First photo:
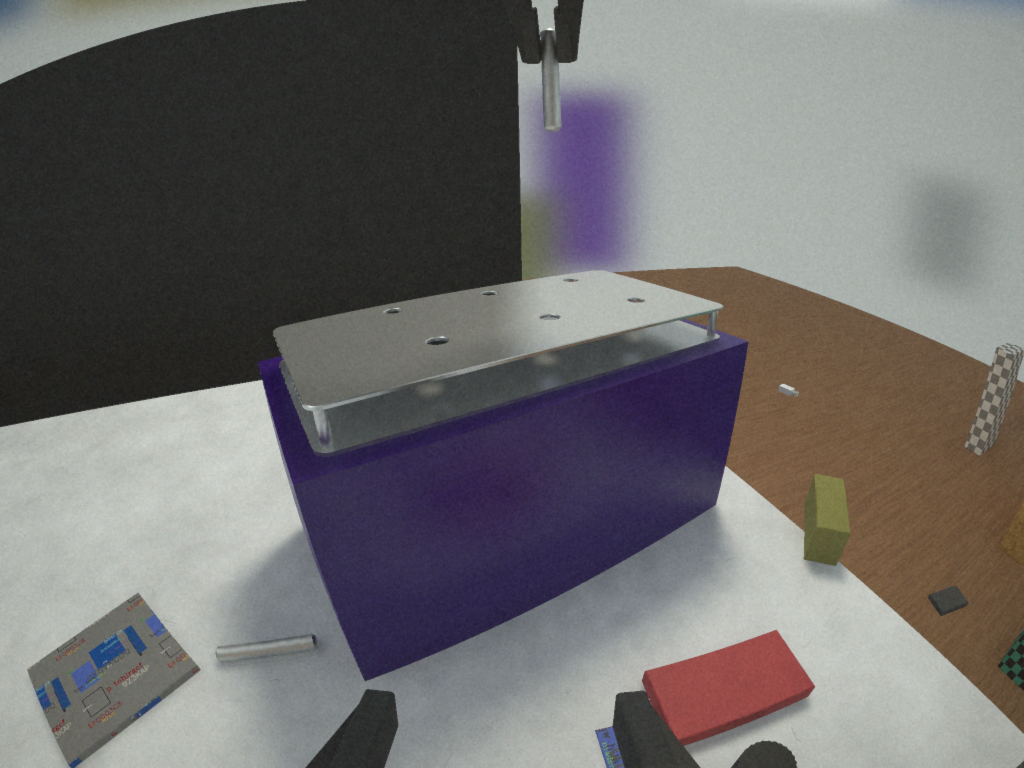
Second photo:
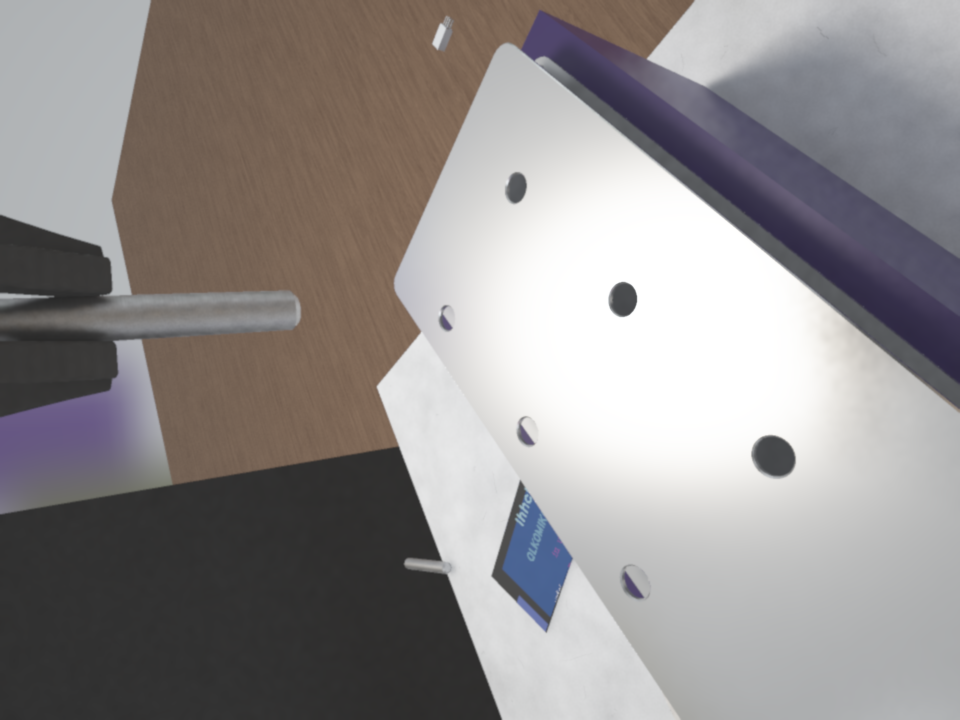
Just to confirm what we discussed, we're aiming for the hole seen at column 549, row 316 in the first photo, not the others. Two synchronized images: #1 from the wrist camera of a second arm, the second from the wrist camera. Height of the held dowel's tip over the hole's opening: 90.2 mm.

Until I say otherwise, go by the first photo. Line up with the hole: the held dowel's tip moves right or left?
left
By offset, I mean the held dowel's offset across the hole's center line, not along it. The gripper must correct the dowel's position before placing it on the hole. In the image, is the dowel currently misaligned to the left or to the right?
To the right
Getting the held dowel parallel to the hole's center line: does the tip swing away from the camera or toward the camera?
away
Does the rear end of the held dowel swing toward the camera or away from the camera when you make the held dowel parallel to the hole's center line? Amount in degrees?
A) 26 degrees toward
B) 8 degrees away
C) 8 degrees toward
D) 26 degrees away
C
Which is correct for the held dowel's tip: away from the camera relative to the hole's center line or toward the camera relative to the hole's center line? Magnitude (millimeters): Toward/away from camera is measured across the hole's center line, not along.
22 mm away
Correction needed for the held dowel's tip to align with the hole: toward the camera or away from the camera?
toward
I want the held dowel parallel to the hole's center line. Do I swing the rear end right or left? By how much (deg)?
1 degree right
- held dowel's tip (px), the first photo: [552, 130]
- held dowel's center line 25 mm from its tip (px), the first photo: [550, 83]
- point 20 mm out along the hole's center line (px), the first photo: [549, 276]
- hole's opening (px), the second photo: [622, 299]
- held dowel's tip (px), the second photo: [296, 309]
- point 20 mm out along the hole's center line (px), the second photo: [577, 298]
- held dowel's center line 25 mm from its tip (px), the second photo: [171, 315]
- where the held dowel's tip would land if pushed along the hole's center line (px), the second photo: [566, 310]
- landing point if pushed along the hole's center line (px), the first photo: [553, 305]
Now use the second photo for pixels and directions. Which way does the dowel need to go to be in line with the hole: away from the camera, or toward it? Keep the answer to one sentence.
It needs to go toward the camera.
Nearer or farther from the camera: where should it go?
nearer
